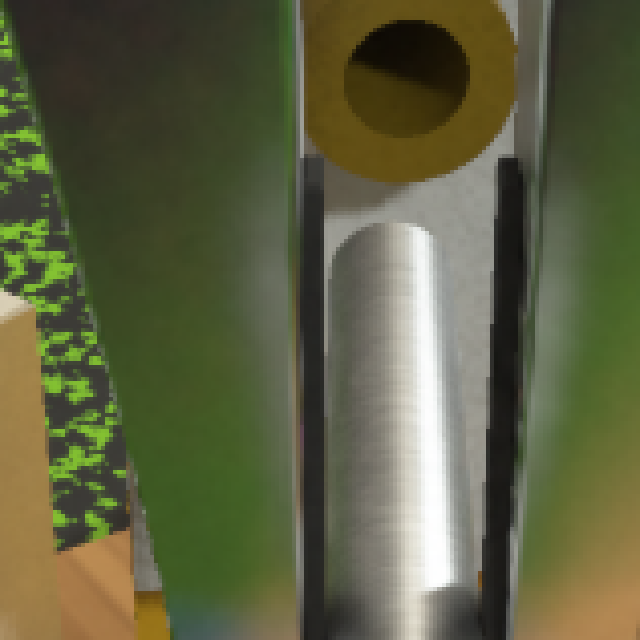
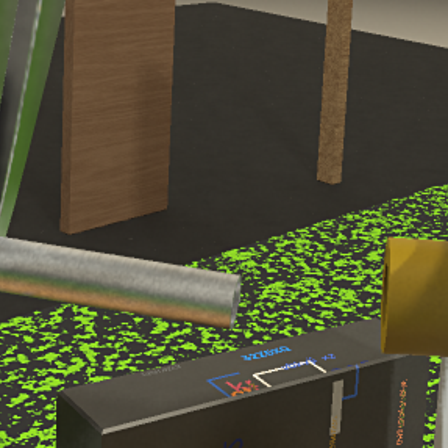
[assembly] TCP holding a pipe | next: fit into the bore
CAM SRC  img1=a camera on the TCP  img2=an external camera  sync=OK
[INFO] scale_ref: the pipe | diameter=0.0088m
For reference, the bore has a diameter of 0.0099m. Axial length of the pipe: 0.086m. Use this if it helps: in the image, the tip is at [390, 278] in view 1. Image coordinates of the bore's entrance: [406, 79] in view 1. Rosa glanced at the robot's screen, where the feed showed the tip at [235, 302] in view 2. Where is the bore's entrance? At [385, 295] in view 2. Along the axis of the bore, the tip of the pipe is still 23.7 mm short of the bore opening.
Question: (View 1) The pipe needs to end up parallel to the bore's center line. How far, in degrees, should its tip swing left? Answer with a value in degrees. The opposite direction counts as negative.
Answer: 5
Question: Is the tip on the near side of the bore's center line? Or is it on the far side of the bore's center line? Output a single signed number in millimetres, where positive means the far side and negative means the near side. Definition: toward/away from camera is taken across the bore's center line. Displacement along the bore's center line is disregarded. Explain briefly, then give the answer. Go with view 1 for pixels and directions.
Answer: View 1: tip at [390, 278], bore at [406, 79]
View 2: tip at [235, 302], bore at [385, 295]
Let g be the gap along the axis, d the offset away from view 1's camera, and s the offset to the right in view 1
s ≈ -5.2 mm
In view 1 it looks 12.8 mm out along the axis: 0.43 g + 0.9 d + 0.03 s = 12.8
In view 2 it looks 24.1 mm out along the axis: 1.0 g + 0.01 d - 0.07 s = 24.1
Solving: g = 23.7 mm, d = 3.1 mm
Answer: 3.1
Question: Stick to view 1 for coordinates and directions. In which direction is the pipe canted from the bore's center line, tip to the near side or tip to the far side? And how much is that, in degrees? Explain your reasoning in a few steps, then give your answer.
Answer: Tip at [390, 278]
30 mm back along its center line: [398, 489]
If it were straight, that would be at [452, 515]
The difference has a component of 36.9 px to the near side
At about 13.43 px/mm, that's 36.9 / 13.43 = 2.7 mm
Its rear end leans asin(2.7 / 30) = 5° that way, so its tip points to the far side
Answer: far side, 5°
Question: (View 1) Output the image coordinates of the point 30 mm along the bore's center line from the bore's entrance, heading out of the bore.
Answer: [464, 263]
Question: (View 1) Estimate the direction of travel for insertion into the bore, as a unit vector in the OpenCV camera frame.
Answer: [-0.12, -0.58, 0.80]
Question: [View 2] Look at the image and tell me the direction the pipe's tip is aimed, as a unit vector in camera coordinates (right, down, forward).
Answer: [0.99, 0.15, -0.08]
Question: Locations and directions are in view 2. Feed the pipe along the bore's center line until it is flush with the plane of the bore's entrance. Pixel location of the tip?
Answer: [382, 310]
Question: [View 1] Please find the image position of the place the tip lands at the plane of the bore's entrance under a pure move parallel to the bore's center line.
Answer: [353, 132]
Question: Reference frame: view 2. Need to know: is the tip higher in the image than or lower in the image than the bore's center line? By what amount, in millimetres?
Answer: lower, 2.5 mm
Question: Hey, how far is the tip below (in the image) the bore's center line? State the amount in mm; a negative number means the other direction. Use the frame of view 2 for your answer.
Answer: 2.5
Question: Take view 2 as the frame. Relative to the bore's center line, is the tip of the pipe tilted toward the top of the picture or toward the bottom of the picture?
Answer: down
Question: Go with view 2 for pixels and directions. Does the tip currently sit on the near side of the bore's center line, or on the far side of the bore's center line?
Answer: far side
